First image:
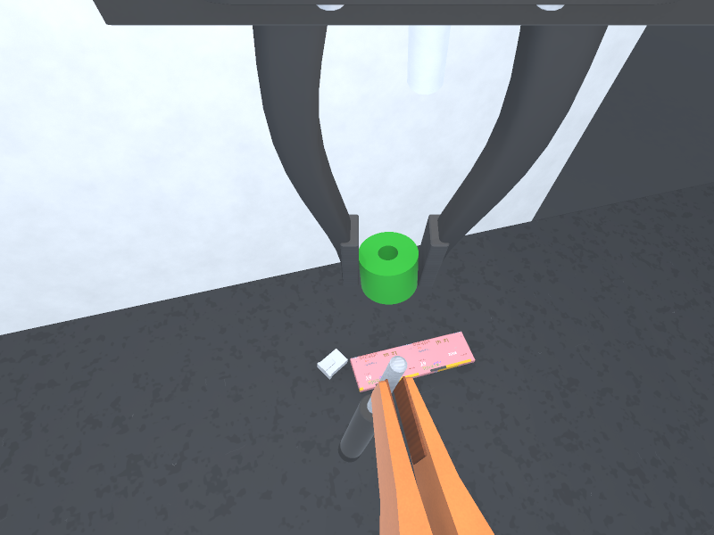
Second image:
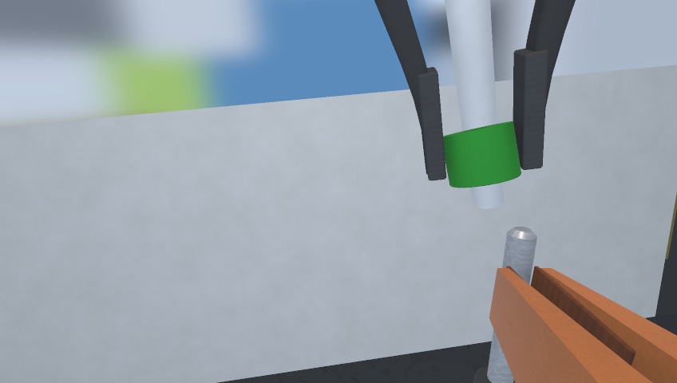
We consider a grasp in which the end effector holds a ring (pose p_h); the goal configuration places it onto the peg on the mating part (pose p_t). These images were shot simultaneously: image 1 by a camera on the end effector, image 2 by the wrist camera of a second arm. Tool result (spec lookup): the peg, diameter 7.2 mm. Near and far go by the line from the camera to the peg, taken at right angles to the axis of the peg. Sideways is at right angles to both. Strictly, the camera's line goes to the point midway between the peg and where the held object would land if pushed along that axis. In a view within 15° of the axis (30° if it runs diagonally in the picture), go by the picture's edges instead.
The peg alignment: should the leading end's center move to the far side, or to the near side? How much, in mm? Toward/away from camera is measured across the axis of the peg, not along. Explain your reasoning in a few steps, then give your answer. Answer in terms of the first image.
The first image: leading end at [389, 282], peg at [399, 362]
The second image: leading end at [484, 179], peg at [522, 229]
Let g be the gap along the axis, d the offset away from the first image's camera, and s the offset to the right in the first image
s ≈ -17.6 mm
In the first image it looks 26.6 mm out along the axis: 0.49 g + 0.86 d + 0.09 s = 26.6
In the second image it looks 15.4 mm out along the axis: 0.95 g + 0.31 d - 0.03 s = 15.4
Solving: g = 6.1 mm, d = 29.3 mm
Answer: Near side, 29.3 mm
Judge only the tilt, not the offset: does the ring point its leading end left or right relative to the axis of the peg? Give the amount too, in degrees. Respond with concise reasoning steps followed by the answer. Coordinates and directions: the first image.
Leading end at [389, 282]
10 mm back along its center line: [388, 266]
If it were straight, that would be at [394, 268]
The difference has a component of 6.2 px left
At about 2.45 px/mm, that's 6.2 / 2.45 = 2.5 mm
Its rear end leans asin(2.5 / 10) = 14° that way, so its leading end points right
Answer: Right, 14°
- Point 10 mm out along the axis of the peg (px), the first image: [406, 350]
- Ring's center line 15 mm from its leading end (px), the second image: [477, 138]
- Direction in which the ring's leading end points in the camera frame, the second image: [0.23, 0.97, 0.13]
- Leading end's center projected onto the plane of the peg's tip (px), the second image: [482, 196]
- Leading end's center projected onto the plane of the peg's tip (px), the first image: [385, 290]
